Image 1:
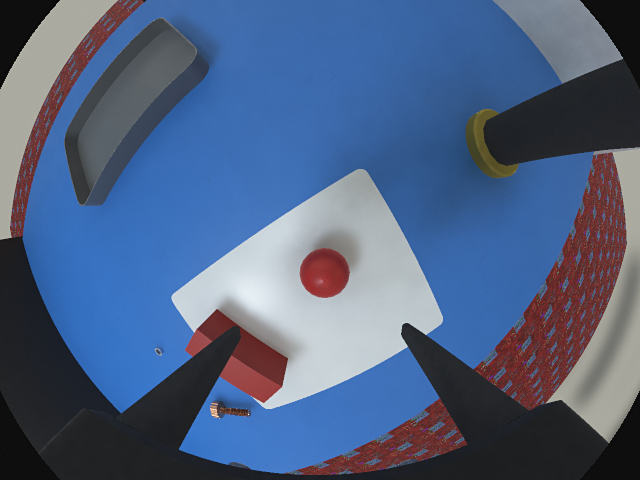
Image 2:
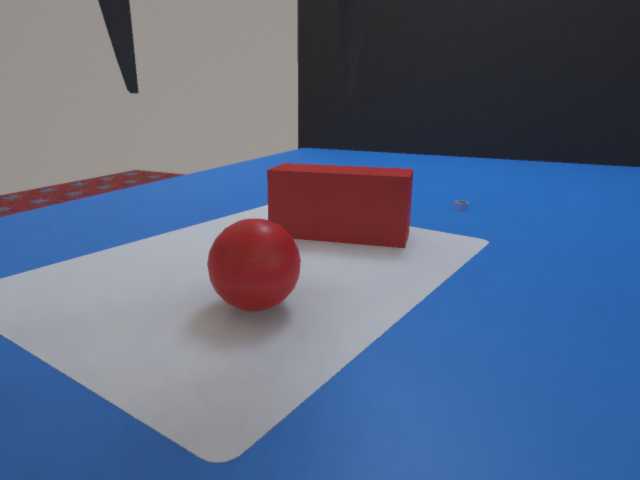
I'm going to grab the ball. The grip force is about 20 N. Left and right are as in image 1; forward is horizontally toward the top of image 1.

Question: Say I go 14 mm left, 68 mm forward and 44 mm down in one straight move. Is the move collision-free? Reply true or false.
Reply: true
